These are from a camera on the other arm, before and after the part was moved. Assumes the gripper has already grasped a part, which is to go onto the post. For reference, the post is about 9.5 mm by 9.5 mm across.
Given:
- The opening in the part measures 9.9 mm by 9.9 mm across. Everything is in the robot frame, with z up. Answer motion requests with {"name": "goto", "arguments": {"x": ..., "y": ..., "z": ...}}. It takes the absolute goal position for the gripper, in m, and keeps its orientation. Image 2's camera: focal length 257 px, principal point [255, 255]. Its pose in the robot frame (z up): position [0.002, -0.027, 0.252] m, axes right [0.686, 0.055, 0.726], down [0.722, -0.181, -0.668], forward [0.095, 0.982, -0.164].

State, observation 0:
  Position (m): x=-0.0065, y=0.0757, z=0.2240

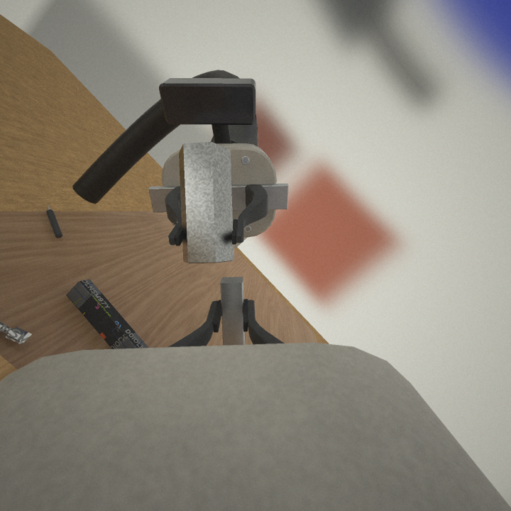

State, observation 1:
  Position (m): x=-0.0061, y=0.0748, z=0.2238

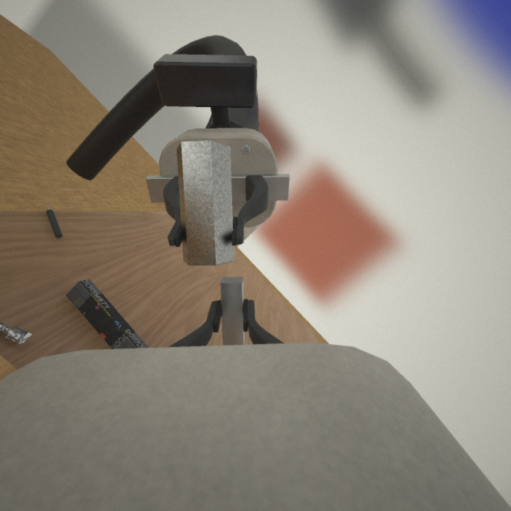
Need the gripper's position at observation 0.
x=-0.0065, y=0.0757, z=0.2240

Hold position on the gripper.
{"name": "goto", "arguments": {"x": -0.0061, "y": 0.0748, "z": 0.2238}}
